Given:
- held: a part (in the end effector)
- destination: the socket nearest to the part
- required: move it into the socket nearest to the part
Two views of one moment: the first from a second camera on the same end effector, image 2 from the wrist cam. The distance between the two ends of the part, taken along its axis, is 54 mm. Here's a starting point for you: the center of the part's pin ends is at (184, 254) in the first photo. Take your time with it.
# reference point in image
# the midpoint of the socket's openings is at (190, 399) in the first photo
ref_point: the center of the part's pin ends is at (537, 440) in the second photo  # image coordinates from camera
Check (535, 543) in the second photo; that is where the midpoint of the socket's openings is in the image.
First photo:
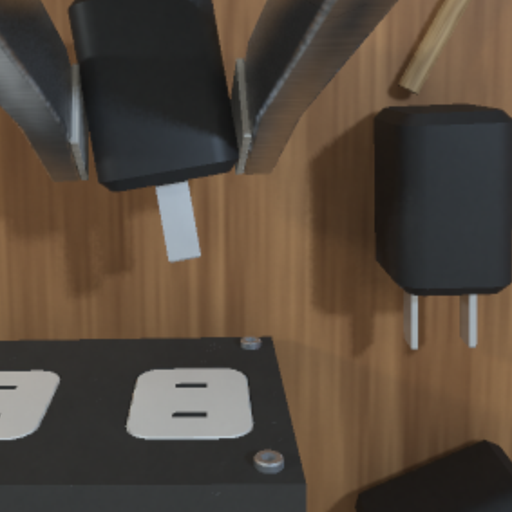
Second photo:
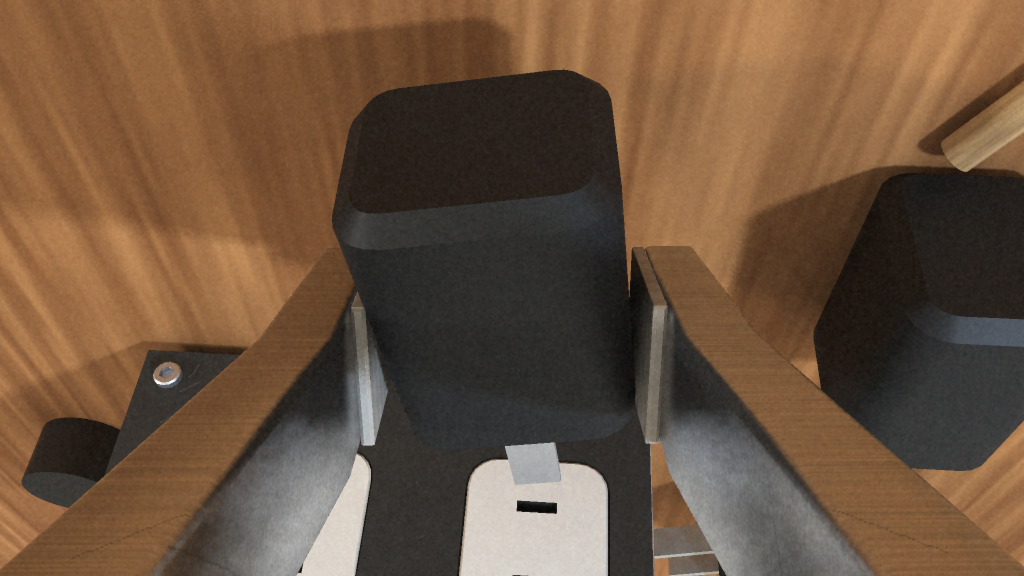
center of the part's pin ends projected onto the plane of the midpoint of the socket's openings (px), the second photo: (533, 519)
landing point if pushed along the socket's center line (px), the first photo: (188, 390)

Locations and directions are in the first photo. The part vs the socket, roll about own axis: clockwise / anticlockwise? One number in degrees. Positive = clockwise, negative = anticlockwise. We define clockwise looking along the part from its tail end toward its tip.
-4.1

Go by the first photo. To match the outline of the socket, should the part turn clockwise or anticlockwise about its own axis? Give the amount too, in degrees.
4.1 degrees clockwise
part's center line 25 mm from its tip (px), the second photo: (513, 326)

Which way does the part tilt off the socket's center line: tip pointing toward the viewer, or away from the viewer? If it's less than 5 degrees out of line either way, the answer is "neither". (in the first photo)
toward

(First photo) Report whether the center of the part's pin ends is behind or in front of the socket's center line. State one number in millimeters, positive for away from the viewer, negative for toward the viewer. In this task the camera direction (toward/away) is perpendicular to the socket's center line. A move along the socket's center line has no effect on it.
4.1

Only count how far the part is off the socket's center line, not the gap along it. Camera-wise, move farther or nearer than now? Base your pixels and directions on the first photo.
Nearer
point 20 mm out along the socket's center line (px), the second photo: (537, 494)
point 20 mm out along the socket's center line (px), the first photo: (187, 304)
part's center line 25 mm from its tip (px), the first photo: (162, 134)

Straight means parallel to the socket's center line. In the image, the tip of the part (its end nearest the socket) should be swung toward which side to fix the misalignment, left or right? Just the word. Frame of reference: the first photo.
left

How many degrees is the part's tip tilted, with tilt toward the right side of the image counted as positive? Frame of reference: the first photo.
8.1°

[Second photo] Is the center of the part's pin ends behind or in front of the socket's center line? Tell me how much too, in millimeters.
4.1 mm behind

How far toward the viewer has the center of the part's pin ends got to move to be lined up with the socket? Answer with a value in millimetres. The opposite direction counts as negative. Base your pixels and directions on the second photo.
4.1
